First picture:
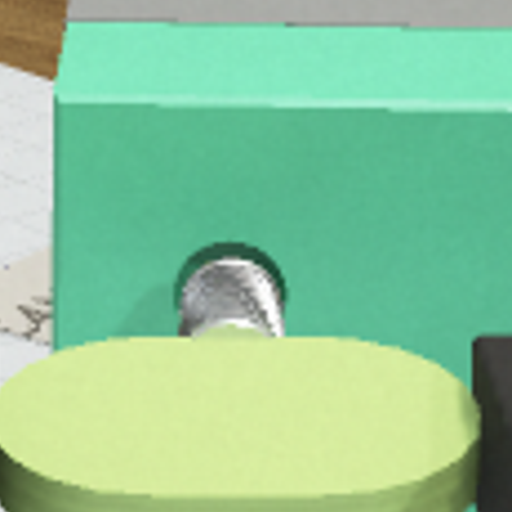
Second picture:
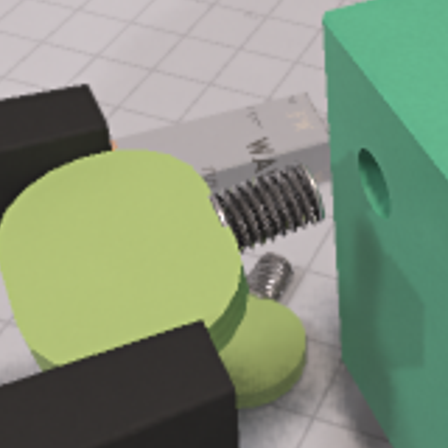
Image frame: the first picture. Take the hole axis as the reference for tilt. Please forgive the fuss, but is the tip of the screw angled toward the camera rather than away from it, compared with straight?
Yes
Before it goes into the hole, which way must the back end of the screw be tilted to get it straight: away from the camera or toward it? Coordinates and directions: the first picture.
The back end must be tilted 4° toward the camera.
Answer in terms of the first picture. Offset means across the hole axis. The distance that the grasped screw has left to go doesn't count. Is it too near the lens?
Yes
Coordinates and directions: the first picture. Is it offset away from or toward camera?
Toward
